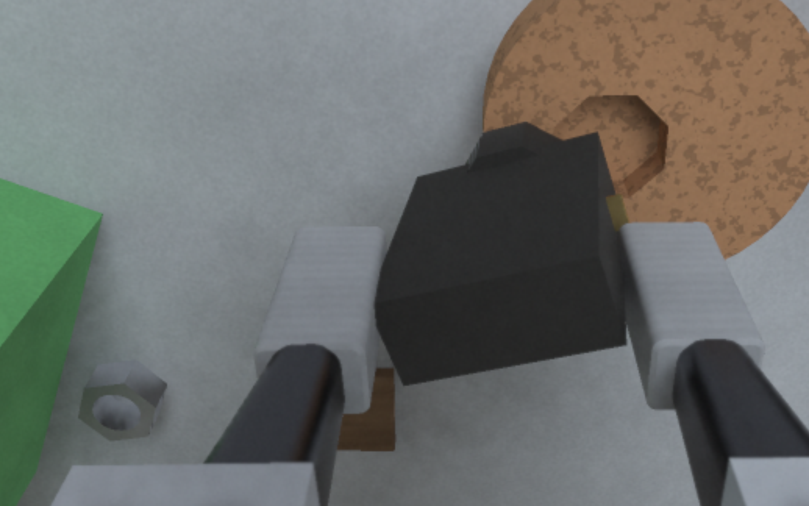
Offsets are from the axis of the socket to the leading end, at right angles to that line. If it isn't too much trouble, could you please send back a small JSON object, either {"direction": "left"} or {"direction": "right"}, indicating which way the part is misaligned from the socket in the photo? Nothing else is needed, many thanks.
{"direction": "left"}
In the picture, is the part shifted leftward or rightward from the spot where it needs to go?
It's shifted leftward.
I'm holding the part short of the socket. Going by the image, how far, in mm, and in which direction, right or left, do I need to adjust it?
13.3 mm, right
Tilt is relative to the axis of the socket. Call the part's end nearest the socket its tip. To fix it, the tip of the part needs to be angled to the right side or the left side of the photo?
It needs to be angled to the left side.
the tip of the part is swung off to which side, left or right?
right
